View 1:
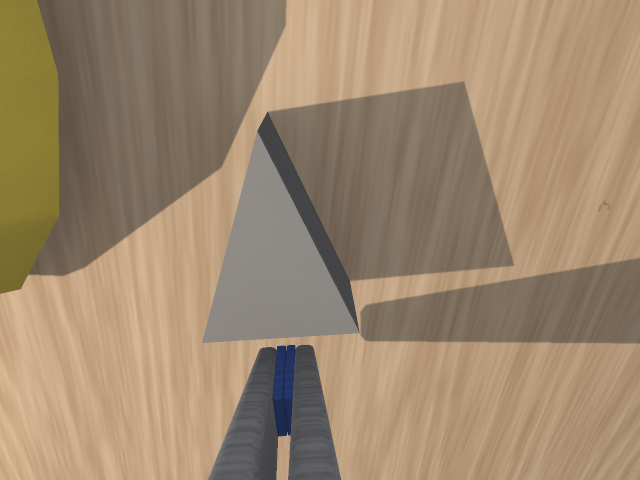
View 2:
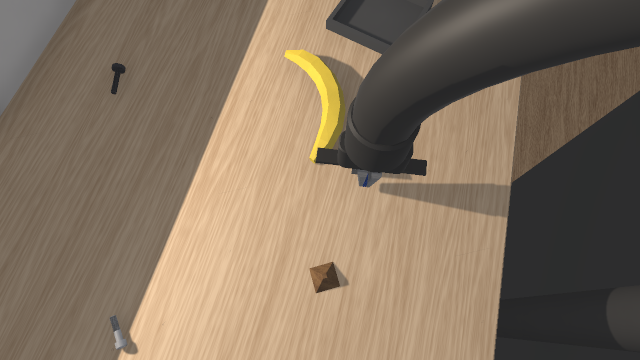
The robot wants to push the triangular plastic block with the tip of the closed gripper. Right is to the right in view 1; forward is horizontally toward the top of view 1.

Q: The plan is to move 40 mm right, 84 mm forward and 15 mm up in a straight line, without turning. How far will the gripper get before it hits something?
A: About 10 mm
